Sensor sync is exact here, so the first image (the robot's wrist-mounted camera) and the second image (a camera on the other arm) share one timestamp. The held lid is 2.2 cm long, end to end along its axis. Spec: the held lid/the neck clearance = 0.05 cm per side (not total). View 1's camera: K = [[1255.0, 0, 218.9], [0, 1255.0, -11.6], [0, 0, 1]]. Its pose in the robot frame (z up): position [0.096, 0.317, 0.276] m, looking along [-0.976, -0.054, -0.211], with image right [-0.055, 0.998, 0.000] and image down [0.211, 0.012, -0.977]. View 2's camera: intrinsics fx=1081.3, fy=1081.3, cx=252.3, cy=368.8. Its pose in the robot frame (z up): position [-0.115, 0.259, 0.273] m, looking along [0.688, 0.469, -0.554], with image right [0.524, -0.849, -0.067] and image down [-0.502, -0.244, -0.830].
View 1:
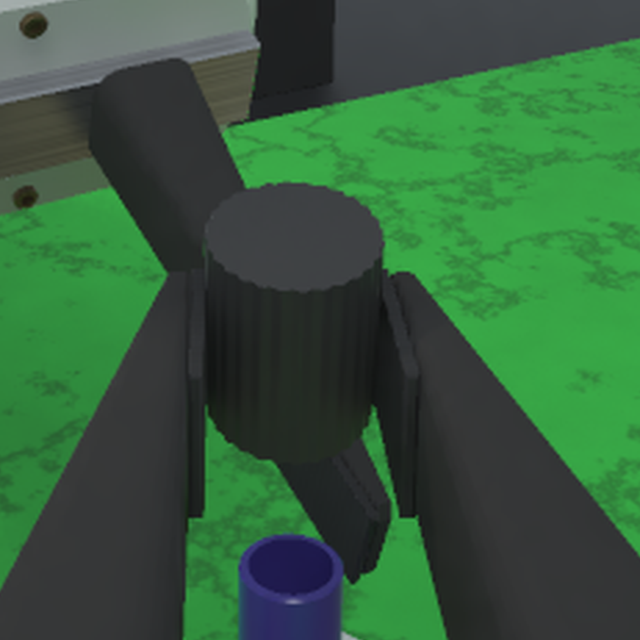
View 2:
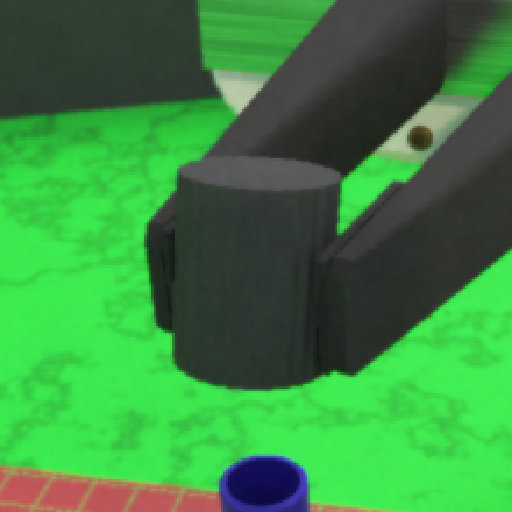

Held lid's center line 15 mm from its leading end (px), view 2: (256, 236)
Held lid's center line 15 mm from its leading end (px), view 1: (292, 289)
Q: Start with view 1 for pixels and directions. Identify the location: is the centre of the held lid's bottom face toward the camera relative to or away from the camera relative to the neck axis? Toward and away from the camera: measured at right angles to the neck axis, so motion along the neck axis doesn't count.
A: Away
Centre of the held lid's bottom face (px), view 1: (289, 399)
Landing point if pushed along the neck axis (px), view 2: (260, 488)
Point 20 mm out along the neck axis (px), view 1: (293, 401)
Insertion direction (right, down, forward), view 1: [0.00, 0.98, 0.21]
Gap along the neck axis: 19.4 mm
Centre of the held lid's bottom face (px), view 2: (250, 361)
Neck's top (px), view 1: (291, 565)
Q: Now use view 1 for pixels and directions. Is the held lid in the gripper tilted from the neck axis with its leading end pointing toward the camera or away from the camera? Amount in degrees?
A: Away, 14 degrees
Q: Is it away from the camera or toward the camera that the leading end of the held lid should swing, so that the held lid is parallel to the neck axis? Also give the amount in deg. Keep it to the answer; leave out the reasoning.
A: Toward, 14 degrees
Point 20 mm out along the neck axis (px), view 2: (252, 350)
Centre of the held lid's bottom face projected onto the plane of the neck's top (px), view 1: (286, 557)
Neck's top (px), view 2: (263, 481)
